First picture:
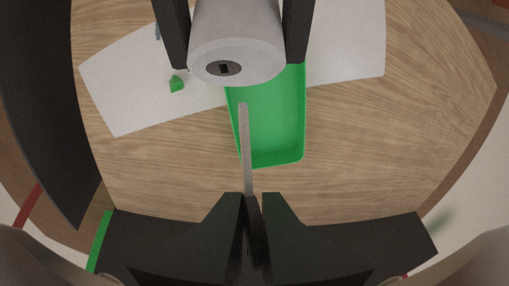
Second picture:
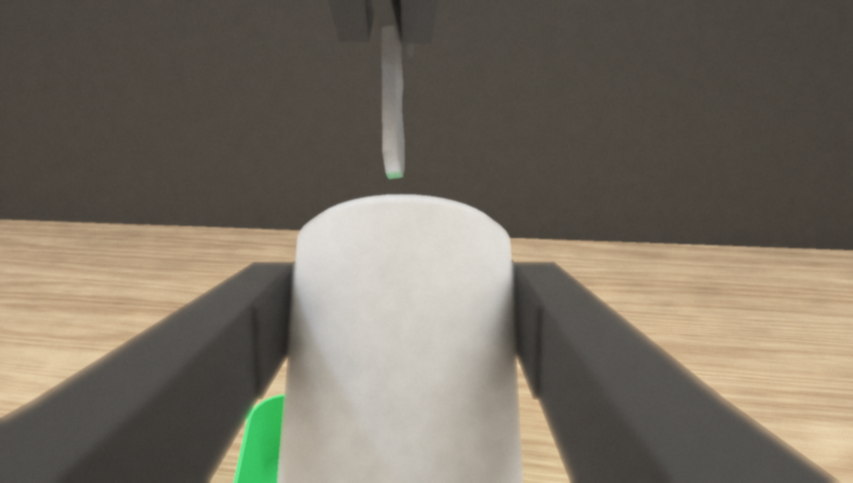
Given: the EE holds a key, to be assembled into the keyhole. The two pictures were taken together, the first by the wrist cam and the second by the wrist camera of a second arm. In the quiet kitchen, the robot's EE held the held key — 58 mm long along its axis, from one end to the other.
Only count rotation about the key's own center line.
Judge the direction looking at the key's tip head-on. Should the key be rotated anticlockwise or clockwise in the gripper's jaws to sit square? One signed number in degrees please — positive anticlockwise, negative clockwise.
-11
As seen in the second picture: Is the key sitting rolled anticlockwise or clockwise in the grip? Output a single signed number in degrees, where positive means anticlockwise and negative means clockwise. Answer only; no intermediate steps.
11
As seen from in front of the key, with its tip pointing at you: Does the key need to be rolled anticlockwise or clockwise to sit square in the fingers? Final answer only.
Clockwise
